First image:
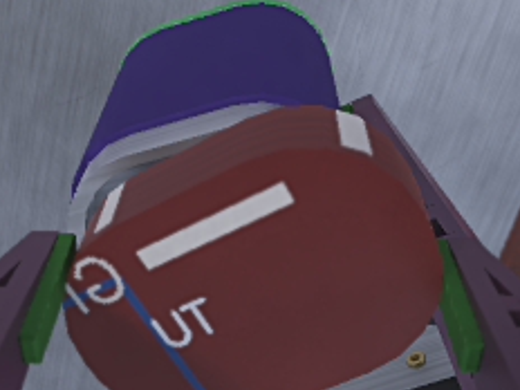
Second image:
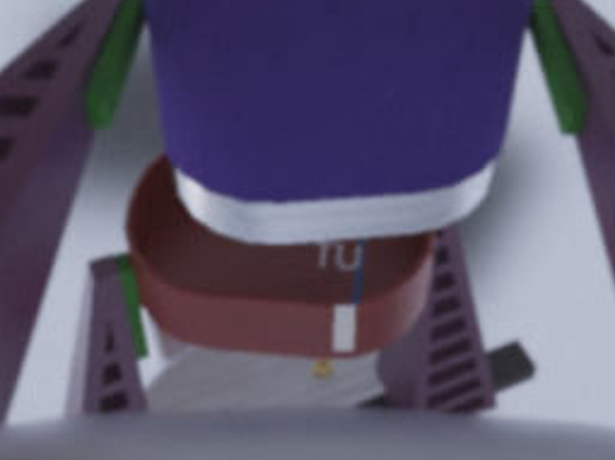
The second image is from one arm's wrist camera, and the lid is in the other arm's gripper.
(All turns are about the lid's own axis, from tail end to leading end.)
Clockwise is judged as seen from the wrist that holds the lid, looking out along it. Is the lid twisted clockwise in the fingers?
No
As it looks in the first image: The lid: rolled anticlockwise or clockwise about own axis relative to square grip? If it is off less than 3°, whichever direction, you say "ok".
Anticlockwise
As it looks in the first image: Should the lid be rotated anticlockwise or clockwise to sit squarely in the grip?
Clockwise
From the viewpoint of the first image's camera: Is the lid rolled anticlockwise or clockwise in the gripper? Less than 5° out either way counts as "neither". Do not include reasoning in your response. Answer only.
Anticlockwise
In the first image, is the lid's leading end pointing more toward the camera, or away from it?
Away
